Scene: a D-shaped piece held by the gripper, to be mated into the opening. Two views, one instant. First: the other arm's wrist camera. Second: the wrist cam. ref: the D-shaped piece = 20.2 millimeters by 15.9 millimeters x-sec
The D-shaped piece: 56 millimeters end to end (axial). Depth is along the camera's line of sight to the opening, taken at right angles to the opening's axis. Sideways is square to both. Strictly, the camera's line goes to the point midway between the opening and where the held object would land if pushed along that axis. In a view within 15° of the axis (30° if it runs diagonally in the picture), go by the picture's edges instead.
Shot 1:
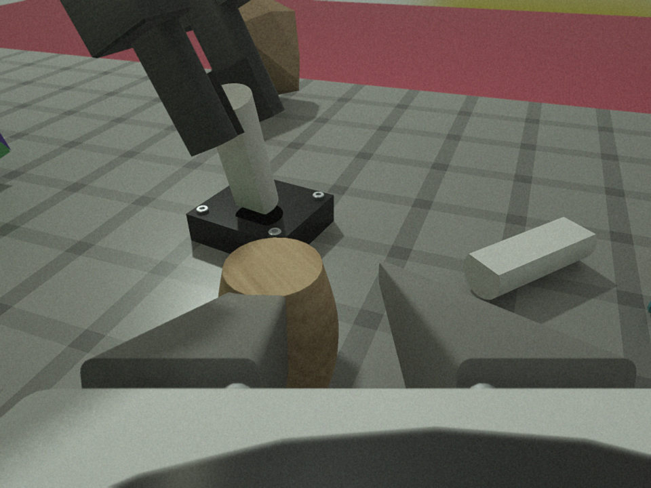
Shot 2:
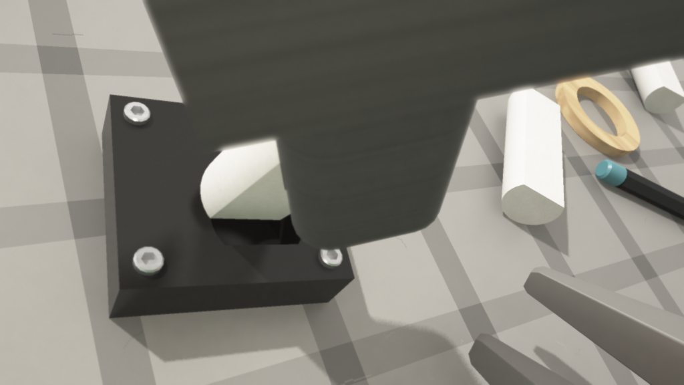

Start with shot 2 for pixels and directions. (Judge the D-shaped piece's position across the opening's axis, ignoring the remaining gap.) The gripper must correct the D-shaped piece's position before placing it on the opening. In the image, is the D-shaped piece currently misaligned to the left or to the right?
To the left

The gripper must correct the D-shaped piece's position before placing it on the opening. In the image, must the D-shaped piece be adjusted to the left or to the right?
To the right

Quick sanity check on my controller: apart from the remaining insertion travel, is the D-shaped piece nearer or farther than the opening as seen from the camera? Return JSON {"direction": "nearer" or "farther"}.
{"direction": "farther"}

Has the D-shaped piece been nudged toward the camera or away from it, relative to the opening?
Away from it

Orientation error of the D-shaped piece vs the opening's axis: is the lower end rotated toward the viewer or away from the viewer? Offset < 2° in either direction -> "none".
away

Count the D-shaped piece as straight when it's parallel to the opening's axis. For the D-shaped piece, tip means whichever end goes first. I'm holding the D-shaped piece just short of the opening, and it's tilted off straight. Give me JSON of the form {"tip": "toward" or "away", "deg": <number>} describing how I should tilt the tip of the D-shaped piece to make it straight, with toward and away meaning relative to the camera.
{"tip": "toward", "deg": 11}

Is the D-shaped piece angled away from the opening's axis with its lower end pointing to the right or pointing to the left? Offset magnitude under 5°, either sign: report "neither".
left

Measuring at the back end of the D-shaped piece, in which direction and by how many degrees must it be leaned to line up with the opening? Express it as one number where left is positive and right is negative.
+10°
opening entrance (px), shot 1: (259, 214)
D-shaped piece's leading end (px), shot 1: (257, 201)
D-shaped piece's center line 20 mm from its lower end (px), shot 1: (247, 168)
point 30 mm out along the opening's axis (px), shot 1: (253, 154)
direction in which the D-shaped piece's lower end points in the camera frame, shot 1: [0.11, 0.66, 0.74]
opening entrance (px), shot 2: (258, 218)
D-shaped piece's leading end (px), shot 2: (244, 194)
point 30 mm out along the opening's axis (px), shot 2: (309, 140)
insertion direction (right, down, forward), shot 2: [-0.44, 0.53, 0.72]
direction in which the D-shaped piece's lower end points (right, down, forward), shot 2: [-0.52, 0.29, 0.81]
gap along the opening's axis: 4 mm
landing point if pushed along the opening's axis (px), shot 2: (239, 202)
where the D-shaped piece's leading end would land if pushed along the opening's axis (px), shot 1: (257, 208)

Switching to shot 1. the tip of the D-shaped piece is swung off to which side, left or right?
right
